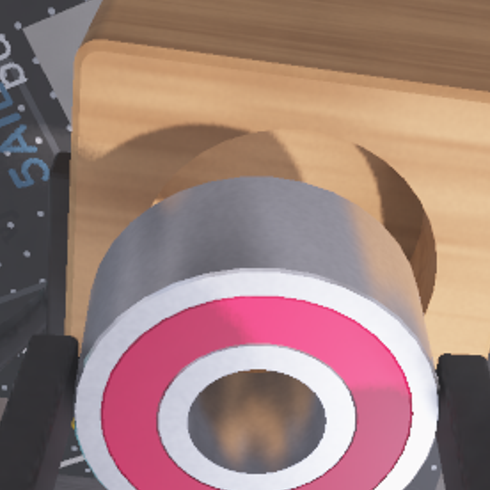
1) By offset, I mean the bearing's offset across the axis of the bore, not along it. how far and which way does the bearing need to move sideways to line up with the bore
3.9 mm right
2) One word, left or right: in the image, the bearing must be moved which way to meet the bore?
right
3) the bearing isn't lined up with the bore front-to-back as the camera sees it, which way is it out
forward, toward the camera
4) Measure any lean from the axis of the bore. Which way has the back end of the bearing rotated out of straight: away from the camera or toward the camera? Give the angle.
Away from the camera, 5°
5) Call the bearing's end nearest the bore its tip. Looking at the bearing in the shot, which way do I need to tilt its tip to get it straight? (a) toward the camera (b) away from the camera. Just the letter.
b
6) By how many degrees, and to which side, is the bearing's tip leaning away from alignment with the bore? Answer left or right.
3 degrees, left
